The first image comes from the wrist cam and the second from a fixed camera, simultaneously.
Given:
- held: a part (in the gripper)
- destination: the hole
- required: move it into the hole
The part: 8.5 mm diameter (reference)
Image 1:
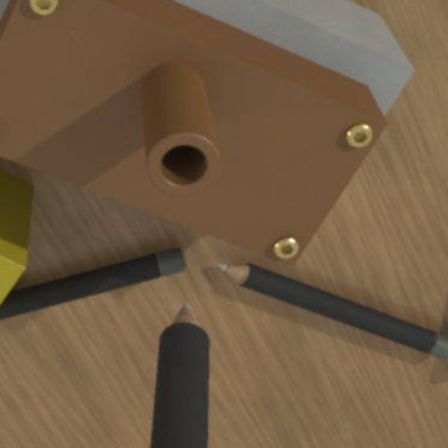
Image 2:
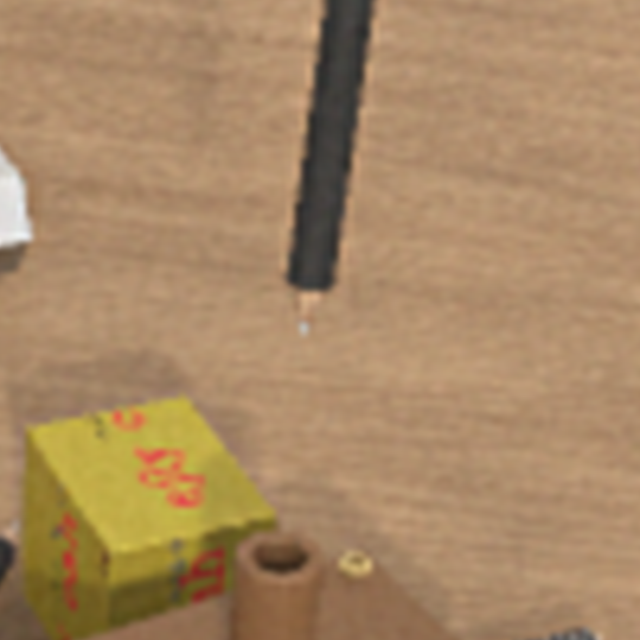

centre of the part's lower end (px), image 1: [186, 304]
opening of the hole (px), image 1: [183, 166]
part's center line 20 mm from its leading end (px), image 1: [182, 381]
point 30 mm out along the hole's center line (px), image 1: [195, 245]
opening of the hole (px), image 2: [279, 555]
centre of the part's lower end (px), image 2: [302, 332]
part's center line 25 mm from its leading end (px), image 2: [320, 205]
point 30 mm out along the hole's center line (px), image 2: [289, 420]
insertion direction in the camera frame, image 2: [-0.08, 0.84, 0.54]
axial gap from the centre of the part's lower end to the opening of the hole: 47 mm
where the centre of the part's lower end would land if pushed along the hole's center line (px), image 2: [286, 546]
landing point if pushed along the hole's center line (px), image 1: [169, 168]

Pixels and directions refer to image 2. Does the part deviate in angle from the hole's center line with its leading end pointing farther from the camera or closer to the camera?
closer

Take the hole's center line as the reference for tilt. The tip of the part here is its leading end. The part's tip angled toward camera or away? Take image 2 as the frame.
toward

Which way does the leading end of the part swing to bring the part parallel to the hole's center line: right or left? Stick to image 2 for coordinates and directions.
right

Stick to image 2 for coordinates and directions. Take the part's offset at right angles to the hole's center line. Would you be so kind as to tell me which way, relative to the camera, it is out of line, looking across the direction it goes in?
Away from the camera

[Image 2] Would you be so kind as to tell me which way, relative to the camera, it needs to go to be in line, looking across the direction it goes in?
Toward the camera
